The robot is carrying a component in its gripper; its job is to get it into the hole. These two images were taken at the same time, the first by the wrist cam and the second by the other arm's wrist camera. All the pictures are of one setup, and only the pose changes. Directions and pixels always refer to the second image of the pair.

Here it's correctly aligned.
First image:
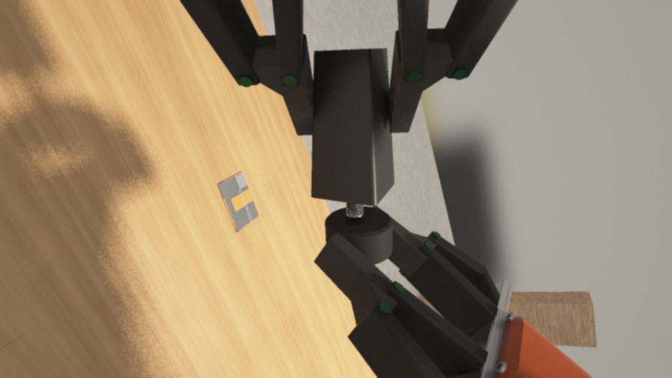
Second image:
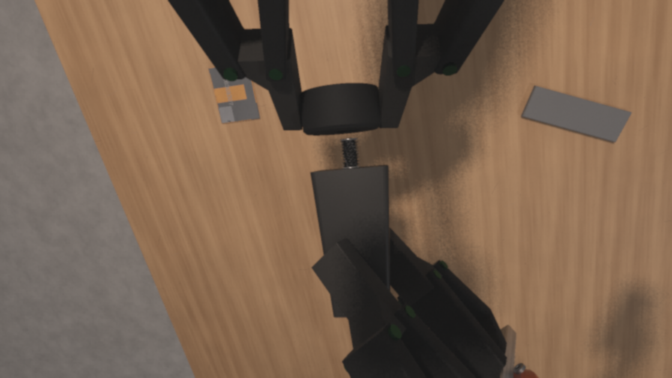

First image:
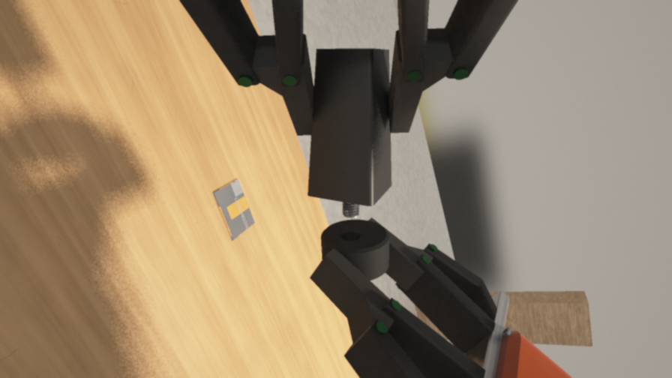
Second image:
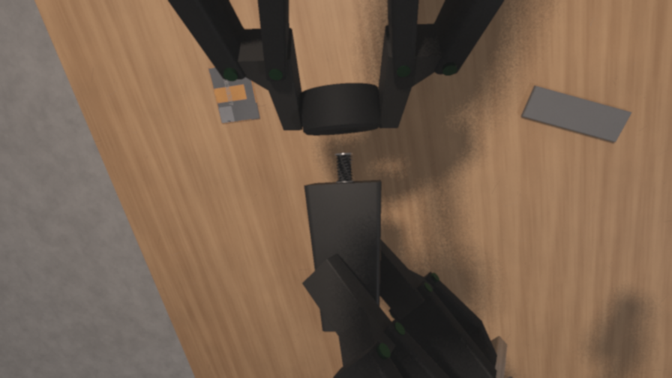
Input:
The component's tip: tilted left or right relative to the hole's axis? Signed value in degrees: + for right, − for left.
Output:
2

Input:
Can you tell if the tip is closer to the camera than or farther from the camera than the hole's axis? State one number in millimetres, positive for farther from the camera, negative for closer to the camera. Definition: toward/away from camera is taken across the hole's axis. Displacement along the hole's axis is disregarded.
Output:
1.3

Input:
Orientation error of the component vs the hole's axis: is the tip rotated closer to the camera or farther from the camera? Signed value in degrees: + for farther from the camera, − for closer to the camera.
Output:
2

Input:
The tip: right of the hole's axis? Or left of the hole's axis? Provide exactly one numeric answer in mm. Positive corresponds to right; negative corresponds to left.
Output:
-2.7

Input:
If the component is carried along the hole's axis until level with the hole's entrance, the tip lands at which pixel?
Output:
[341, 131]

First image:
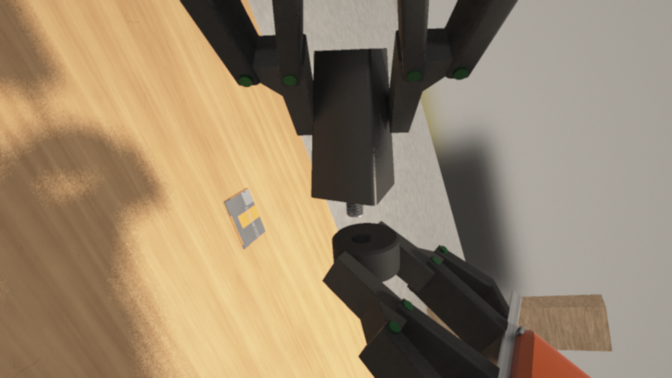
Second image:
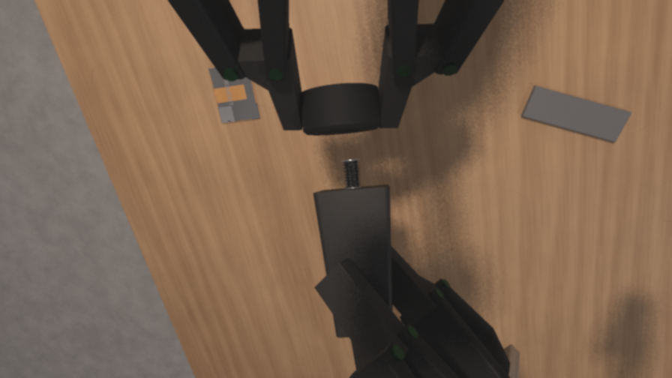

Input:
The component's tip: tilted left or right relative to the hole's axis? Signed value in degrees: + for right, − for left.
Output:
0

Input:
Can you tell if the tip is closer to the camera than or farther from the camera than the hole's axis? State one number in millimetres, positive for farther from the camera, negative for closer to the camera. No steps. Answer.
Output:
2.8

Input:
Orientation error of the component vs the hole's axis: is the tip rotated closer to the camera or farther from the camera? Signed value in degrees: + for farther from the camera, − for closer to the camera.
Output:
2

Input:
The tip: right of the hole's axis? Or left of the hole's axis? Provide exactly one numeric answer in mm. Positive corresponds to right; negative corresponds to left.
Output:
0.0

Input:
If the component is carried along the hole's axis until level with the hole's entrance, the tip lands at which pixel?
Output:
[348, 131]

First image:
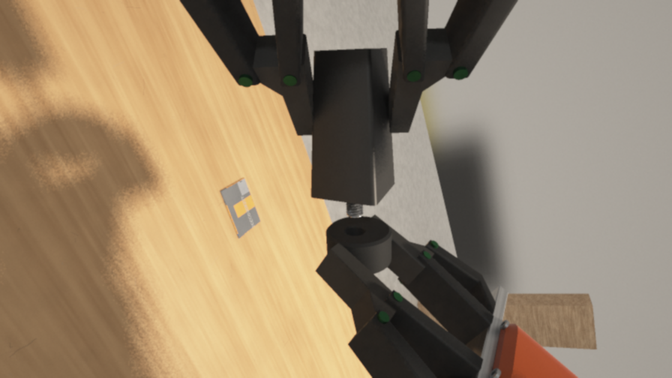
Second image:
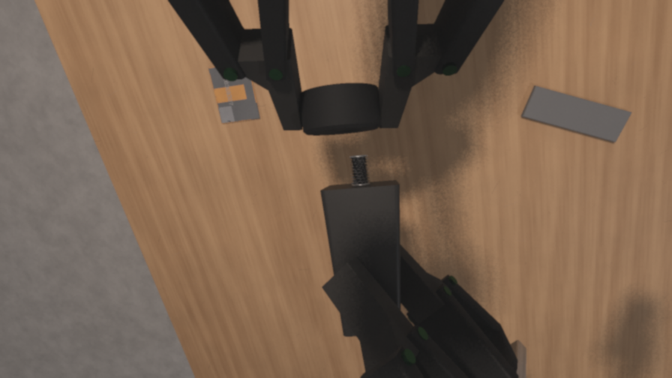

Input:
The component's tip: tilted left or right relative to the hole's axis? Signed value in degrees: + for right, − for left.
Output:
0

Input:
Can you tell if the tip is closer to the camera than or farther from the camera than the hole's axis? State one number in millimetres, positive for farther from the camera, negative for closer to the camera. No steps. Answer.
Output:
-1.6

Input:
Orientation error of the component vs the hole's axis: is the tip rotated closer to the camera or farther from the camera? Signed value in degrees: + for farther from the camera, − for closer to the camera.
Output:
0

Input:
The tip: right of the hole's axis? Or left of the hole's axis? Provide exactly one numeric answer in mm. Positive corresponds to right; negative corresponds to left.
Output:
3.4

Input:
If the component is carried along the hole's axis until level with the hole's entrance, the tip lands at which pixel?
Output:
[356, 130]

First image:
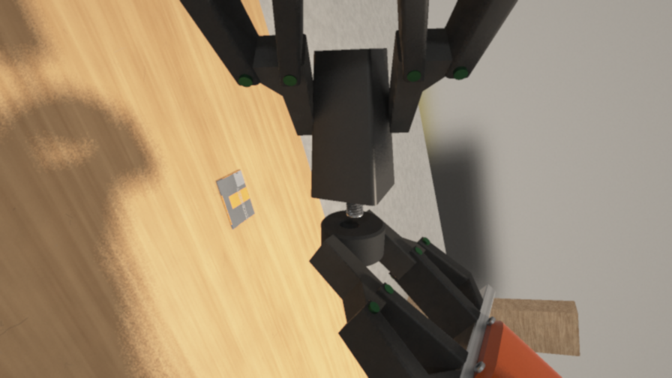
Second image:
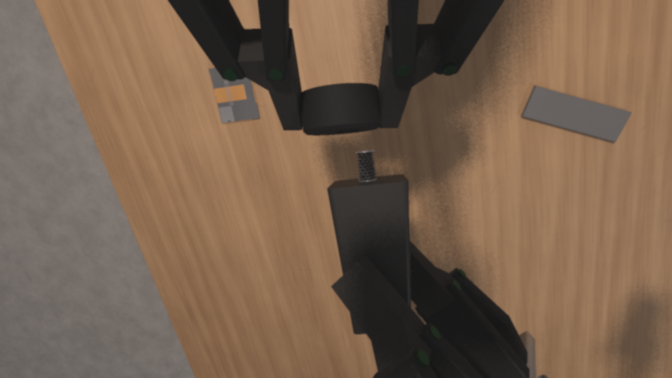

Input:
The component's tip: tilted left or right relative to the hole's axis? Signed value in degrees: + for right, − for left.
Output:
-1

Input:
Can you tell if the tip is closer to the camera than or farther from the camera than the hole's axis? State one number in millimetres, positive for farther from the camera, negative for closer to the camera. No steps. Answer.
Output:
-5.3

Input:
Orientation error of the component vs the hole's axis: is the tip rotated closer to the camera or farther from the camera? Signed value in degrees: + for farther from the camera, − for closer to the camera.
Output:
-2

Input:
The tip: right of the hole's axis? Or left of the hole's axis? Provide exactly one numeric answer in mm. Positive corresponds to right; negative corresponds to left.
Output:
6.1

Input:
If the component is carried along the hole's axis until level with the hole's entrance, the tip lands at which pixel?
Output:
[363, 128]
